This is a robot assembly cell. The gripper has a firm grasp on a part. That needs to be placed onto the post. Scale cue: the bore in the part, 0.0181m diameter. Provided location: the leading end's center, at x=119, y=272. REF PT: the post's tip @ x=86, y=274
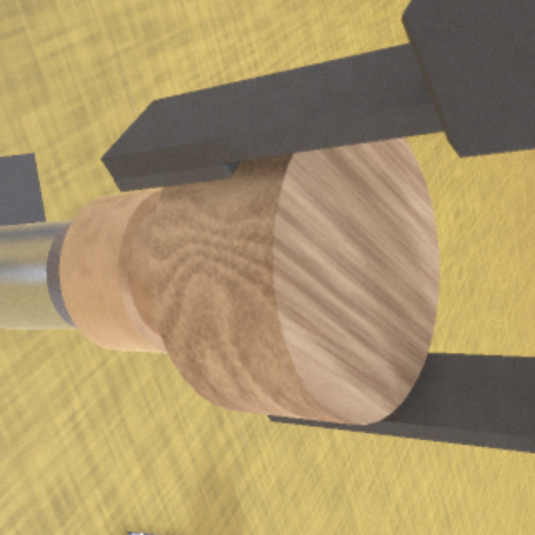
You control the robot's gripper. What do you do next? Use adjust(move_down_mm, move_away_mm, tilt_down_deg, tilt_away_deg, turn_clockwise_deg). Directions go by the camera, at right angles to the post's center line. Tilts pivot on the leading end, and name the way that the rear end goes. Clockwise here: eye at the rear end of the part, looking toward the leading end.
adjust(0.1, 0.1, 0, 7, 0)
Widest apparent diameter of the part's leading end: 155 px
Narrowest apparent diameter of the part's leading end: 114 px
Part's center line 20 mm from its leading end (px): x=218, y=269
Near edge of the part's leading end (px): x=58, y=274
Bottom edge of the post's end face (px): x=88, y=329
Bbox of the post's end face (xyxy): [46, 219, 121, 329]
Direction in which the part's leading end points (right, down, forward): [-0.75, 0.02, 0.66]
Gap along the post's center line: 7.0 mm
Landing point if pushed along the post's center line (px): x=85, y=273
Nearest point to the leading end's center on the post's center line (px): x=120, y=272
